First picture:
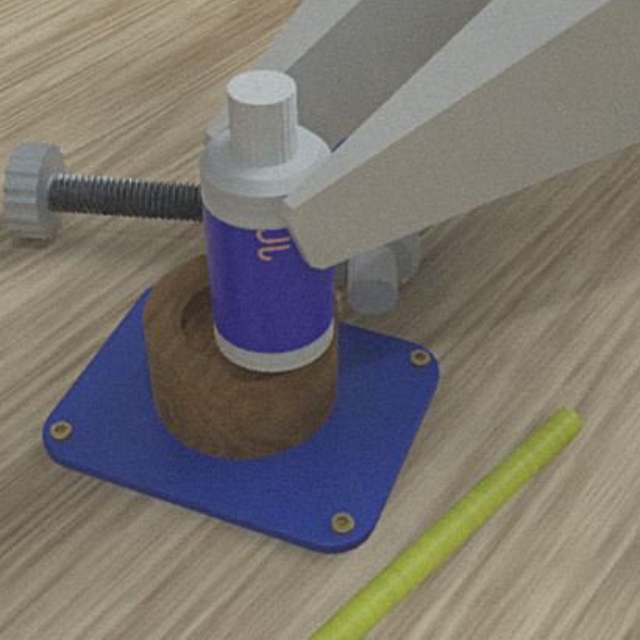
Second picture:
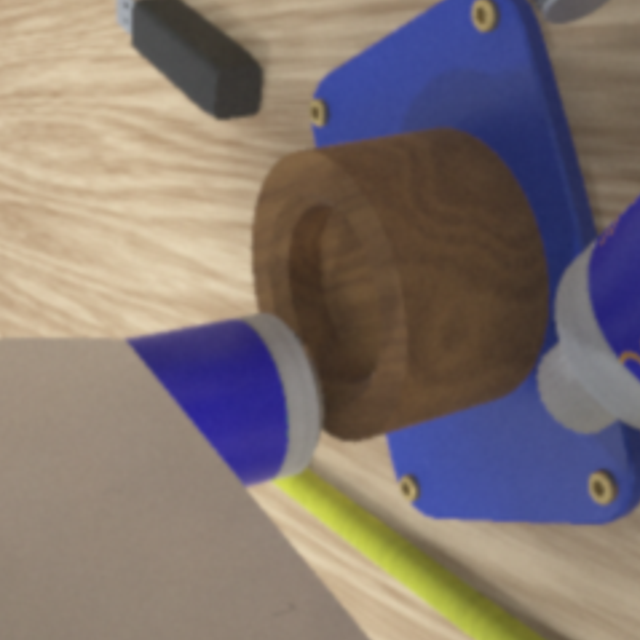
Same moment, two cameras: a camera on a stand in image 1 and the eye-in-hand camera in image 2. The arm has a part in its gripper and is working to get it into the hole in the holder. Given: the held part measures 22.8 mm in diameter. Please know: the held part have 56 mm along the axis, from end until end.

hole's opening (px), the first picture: (240, 310)
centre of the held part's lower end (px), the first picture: (274, 338)
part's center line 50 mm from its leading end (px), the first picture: (263, 116)
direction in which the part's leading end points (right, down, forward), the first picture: [0.00, 0.78, 0.63]
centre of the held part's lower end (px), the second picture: (286, 391)
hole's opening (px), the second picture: (321, 298)
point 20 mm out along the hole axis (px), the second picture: (186, 328)
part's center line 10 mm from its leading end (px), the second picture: (223, 406)
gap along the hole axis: 4 mm
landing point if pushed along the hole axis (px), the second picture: (312, 384)
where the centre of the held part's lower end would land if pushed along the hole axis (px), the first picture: (275, 352)

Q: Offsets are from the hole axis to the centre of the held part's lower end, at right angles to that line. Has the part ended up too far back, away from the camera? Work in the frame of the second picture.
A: Yes

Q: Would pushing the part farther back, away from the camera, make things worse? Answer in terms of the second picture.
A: Yes

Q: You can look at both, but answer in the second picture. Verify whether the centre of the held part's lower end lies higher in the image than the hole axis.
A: no

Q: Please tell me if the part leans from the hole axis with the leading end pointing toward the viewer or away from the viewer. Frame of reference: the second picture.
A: away
